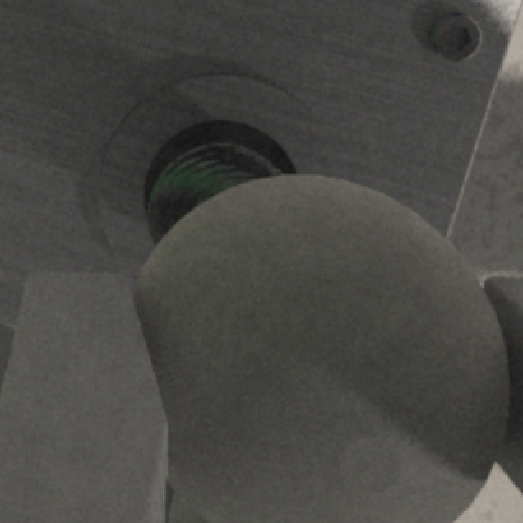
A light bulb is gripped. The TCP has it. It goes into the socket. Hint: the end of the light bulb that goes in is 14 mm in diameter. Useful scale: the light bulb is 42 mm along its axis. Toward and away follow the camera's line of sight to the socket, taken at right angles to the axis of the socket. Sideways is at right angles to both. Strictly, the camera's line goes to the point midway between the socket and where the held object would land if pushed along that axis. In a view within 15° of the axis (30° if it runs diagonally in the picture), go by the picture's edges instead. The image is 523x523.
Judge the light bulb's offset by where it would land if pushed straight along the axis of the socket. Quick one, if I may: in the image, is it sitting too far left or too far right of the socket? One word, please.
left

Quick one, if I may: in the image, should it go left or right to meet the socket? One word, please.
right

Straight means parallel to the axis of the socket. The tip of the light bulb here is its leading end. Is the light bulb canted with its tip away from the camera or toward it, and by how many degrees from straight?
Tip toward the camera, 6°

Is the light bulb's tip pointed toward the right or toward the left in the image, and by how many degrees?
Toward the left, 4°

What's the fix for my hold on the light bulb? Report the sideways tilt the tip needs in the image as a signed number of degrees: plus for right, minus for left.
4°
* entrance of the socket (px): (221, 197)
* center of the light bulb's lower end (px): (218, 210)
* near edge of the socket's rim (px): (193, 125)
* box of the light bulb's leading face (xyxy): [148, 142, 288, 277]
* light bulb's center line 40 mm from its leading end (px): (360, 450)
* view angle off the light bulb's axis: 22°
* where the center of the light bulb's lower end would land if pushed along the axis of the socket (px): (214, 199)
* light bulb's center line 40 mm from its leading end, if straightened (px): (290, 398)
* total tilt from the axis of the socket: 7°
